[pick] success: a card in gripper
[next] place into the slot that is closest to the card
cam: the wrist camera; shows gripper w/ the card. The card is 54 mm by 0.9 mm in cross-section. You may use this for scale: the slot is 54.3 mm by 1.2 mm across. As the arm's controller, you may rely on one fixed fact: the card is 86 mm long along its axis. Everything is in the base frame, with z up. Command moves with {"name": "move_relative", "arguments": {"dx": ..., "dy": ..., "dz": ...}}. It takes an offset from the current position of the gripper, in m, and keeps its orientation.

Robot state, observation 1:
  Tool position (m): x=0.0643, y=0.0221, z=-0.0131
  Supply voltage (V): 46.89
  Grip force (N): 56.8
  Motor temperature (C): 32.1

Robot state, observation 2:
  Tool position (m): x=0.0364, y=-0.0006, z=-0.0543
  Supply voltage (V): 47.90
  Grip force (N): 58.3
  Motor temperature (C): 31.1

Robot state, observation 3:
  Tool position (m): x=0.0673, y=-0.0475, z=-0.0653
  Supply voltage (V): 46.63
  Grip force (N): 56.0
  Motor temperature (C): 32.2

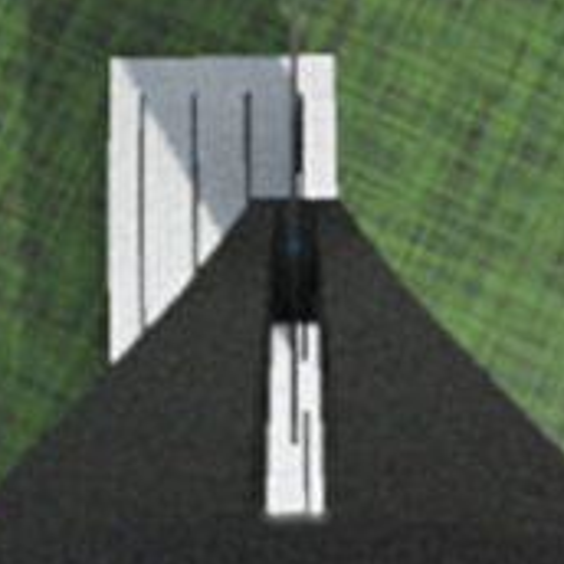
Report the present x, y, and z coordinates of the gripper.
x=0.0673, y=-0.0475, z=-0.0653

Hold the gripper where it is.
{"name": "move_relative", "arguments": {"dx": 0.0000, "dy": 0.0000, "dz": 0.0000}}
